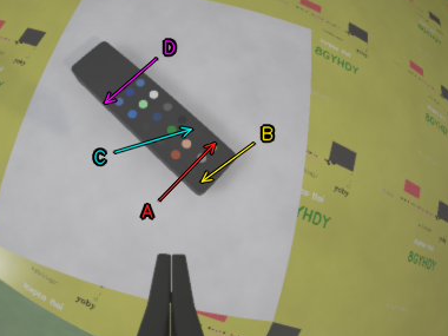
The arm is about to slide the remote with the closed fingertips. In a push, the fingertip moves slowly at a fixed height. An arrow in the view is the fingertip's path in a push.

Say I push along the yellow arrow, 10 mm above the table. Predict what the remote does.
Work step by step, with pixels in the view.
The push goes from (253, 143) to (202, 181).
In the view, it goes mostly left.
The center of mass is at (147, 111).
The push's line passes below the center of mass.
Pushing left, below the center of mass, turns it clockwise.
Answer: It slides, and turns clockwise by about 20° (seen from above).
